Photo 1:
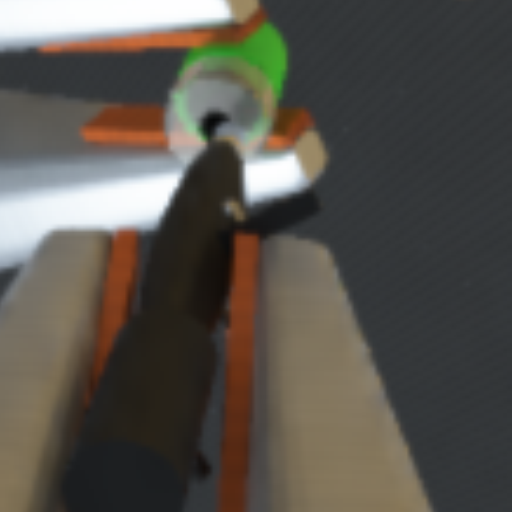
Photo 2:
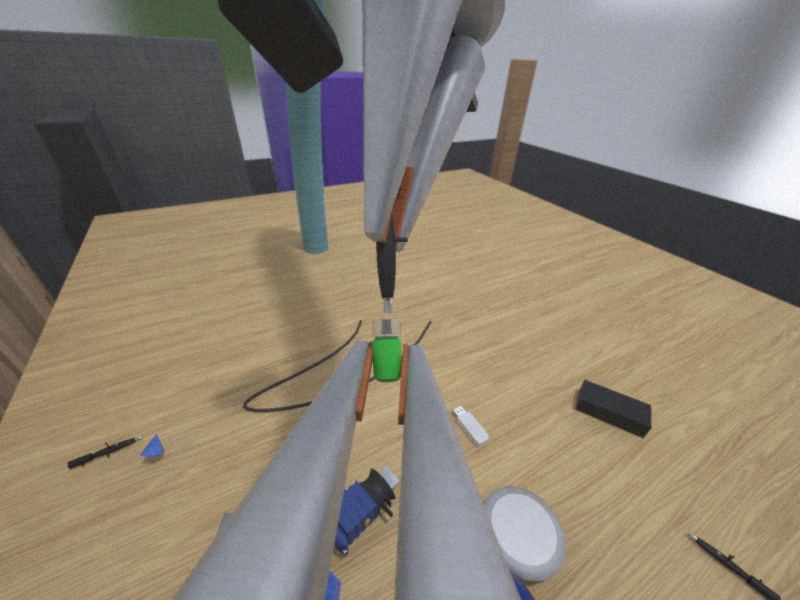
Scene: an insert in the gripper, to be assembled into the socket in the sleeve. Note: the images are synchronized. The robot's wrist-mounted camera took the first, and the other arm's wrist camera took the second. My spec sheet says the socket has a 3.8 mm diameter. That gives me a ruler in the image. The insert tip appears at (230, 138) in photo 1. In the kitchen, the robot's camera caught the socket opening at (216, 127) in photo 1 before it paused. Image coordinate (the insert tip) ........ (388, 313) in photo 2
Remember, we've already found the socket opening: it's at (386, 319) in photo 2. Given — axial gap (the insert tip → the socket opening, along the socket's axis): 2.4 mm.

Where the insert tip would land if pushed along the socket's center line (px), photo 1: (233, 129)
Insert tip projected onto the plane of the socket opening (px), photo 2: (388, 319)
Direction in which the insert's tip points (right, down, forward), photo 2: [0.04, 1.00, -0.07]
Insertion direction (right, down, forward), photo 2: [0.04, 1.00, -0.07]
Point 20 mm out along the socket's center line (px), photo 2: (384, 269)
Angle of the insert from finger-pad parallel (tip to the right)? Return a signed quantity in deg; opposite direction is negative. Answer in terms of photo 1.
5
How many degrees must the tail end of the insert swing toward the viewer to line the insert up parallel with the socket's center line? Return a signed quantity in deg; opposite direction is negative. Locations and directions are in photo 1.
0
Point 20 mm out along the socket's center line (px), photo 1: (189, 206)
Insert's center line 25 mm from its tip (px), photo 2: (386, 251)
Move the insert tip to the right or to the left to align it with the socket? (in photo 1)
Left
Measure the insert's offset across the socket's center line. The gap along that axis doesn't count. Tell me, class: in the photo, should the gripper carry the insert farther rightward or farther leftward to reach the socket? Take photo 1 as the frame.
It should carry it farther leftward.
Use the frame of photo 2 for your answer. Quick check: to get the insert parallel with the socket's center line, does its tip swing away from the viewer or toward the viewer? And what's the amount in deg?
0°
